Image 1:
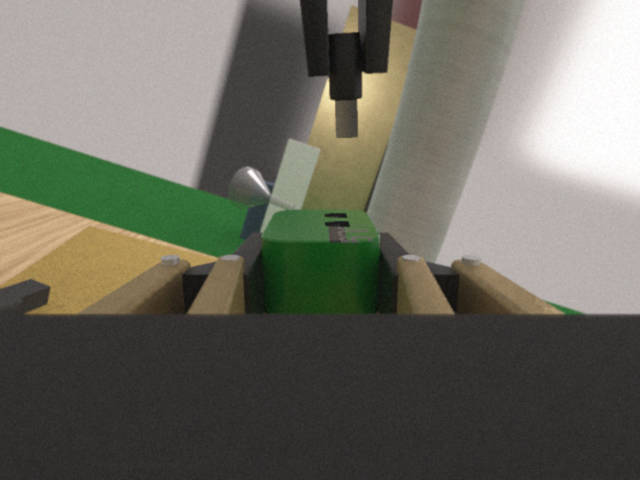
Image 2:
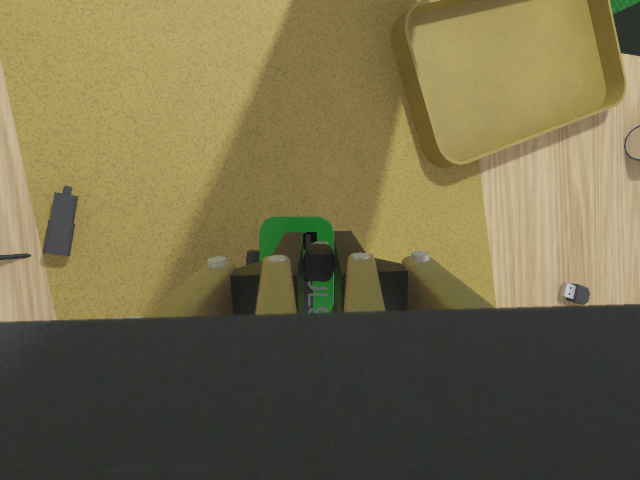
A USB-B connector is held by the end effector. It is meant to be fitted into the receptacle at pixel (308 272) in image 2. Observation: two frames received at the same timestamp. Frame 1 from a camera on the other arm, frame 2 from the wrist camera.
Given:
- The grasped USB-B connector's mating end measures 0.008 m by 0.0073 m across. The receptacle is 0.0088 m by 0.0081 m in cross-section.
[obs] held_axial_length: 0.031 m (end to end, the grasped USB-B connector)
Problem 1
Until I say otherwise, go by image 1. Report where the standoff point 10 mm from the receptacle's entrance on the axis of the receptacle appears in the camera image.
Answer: [337, 193]

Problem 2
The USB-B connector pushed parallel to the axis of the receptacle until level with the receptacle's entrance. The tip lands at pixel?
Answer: [345, 216]

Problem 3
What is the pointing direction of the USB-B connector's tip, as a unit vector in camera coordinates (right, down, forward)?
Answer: [0.05, 0.92, 0.38]

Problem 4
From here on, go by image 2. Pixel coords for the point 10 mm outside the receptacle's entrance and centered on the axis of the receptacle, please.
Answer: [309, 275]

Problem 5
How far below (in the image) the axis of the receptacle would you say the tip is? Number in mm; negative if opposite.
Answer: -12.0

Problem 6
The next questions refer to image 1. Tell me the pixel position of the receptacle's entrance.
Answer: [337, 224]

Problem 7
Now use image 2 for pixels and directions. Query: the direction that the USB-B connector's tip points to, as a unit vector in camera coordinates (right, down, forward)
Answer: [-0.01, -0.17, 0.99]

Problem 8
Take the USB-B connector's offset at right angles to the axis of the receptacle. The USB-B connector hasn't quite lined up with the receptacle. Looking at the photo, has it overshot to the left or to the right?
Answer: It has overshot to the right.

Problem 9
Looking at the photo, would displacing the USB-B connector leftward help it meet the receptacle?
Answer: Yes

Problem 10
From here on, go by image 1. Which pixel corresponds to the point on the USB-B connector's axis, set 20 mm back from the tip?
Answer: [345, 72]

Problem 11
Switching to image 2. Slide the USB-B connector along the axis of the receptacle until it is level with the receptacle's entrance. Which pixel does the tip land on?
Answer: [315, 247]

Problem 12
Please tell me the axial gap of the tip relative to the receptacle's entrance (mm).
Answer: 27.7

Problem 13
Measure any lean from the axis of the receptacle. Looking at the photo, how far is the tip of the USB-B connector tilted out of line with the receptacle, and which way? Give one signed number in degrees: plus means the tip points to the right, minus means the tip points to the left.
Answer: 3°

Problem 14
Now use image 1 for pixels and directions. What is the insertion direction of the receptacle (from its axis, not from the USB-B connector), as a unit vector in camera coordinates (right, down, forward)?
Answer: [0.00, 0.97, 0.26]

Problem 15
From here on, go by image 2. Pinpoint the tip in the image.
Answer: [318, 250]

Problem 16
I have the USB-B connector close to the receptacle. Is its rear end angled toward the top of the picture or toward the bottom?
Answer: Bottom

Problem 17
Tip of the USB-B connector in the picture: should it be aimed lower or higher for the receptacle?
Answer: lower

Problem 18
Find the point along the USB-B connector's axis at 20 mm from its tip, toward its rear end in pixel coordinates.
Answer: [318, 261]

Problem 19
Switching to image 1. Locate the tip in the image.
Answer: [346, 136]

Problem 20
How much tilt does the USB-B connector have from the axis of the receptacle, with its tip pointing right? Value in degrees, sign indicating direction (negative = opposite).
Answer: 2

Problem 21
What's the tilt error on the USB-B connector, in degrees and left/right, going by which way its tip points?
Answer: 2° right
